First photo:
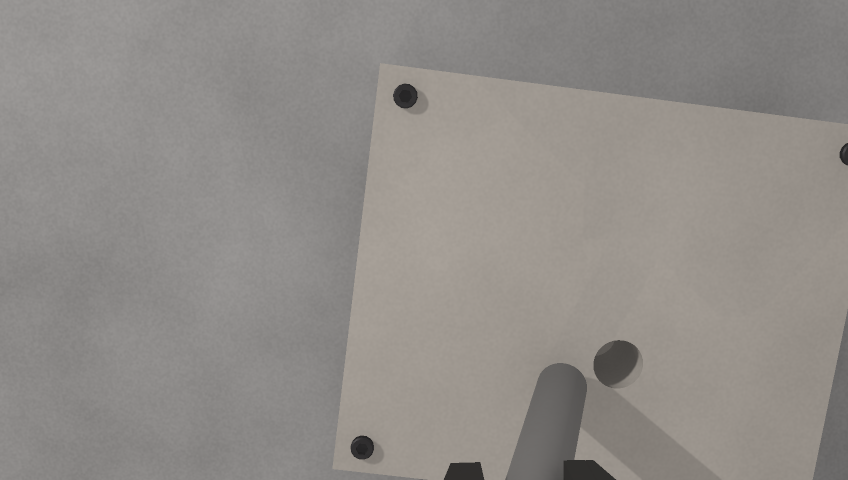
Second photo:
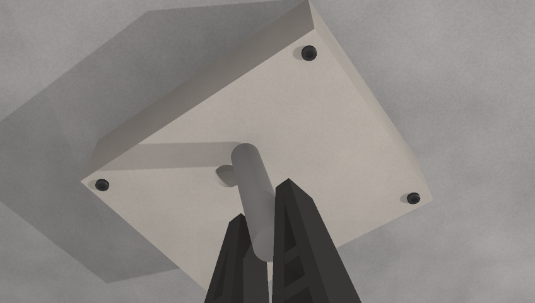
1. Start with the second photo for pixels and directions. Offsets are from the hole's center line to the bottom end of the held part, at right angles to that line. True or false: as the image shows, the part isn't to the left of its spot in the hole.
True
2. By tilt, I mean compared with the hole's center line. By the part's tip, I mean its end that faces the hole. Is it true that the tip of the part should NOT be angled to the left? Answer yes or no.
yes
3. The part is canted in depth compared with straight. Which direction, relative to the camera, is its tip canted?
Away from the camera
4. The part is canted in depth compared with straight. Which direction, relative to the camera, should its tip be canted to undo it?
Toward the camera
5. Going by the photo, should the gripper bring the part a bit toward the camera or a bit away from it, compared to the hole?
A bit away from the camera, 11 mm.
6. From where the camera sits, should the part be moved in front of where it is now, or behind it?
behind
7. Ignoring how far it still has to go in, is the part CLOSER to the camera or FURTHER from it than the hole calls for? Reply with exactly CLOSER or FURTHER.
CLOSER
